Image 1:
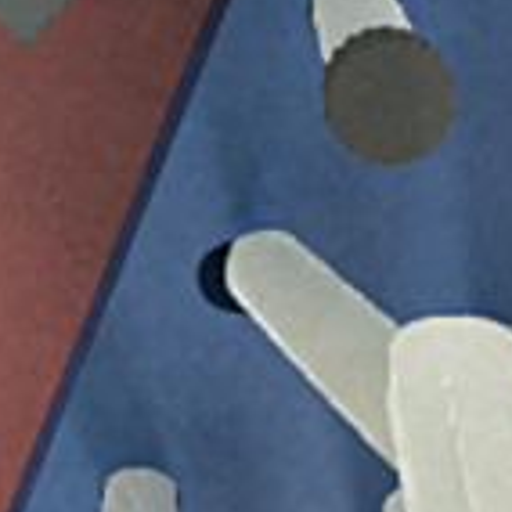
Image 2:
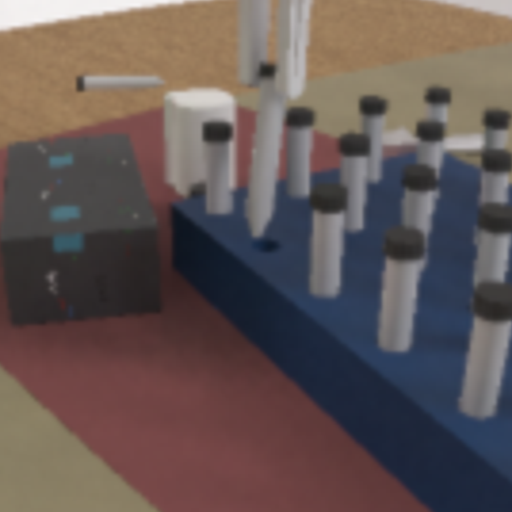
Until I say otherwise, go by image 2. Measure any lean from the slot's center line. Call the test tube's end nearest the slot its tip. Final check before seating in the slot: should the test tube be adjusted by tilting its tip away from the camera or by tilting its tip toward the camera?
It should be adjusted by tilting its tip 17° away from the camera.
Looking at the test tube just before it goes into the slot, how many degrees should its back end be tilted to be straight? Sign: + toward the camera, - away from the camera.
+17°
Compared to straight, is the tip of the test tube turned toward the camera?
Yes
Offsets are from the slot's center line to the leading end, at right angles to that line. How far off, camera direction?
3.4 mm too far from the camera.
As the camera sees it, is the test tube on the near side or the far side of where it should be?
the far side
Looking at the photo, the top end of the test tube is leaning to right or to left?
right
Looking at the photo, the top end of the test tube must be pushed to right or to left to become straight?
left
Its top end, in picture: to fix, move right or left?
left
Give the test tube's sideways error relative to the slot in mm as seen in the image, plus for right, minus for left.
-3.5 mm
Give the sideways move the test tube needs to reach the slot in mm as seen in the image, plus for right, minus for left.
+3.5 mm
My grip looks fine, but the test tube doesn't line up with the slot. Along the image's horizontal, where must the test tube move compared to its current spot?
To the right of it.
